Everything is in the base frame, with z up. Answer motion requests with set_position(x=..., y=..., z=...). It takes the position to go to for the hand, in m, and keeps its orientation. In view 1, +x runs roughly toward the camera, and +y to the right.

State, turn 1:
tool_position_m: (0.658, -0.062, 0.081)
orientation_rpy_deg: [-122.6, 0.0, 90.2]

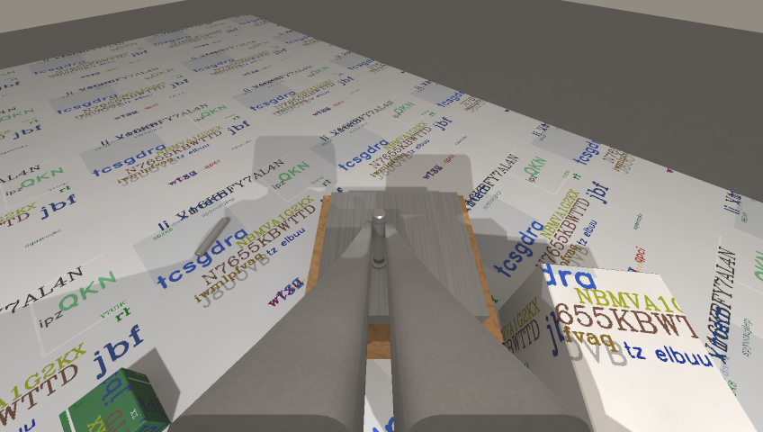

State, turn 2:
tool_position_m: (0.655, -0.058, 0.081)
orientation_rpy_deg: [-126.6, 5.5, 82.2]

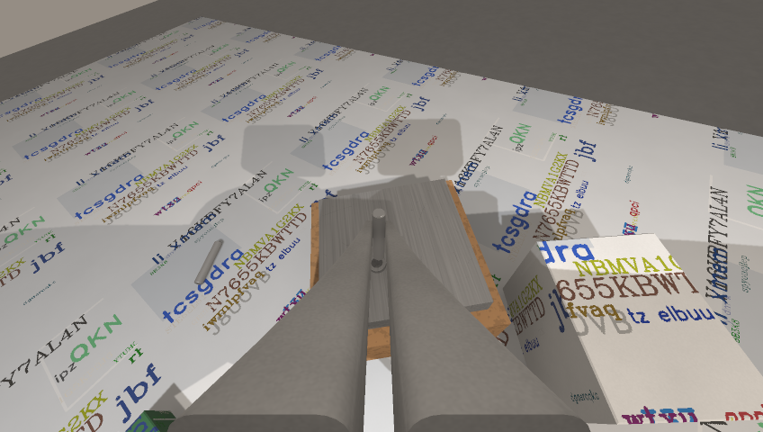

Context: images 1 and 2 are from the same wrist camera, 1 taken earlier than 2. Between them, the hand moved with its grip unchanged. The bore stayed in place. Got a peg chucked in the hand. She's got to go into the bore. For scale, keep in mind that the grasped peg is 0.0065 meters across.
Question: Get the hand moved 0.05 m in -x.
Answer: set_position(x=0.605, y=-0.058, z=0.081)
